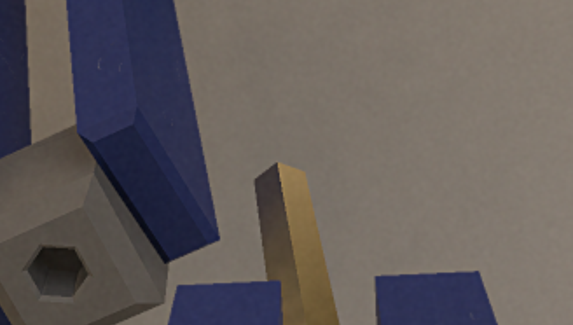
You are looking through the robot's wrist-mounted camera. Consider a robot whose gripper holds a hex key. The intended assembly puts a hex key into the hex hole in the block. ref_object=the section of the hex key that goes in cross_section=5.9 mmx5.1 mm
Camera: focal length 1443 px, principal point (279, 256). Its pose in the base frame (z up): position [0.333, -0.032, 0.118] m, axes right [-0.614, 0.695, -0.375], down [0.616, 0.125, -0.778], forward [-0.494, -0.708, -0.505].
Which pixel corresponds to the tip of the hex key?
(281, 188)
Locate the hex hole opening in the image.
(57, 274)
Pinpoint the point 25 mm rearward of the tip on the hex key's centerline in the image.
(300, 293)
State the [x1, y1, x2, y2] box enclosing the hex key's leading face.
[254, 161, 308, 214]
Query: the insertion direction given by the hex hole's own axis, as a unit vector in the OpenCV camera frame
[-0.02, -0.40, 0.92]
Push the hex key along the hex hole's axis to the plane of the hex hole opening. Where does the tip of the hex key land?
(279, 169)
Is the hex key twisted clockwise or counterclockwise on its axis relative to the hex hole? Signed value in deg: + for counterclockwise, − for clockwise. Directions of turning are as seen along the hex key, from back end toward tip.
-16
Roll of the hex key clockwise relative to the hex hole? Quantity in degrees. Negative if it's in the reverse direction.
16
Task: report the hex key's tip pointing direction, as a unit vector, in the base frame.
[-0.66, -0.74, -0.13]
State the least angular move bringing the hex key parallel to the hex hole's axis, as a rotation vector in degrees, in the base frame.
[1, 0, -2]
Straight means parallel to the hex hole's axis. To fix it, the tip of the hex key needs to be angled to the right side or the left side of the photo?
It needs to be angled to the right side.
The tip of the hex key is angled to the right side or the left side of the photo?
It is angled to the left side.
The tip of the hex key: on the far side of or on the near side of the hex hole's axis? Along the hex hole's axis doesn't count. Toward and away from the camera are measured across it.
near side
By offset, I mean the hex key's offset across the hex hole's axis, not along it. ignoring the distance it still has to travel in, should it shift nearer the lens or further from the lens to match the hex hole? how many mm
further from the lens, 14.9 mm
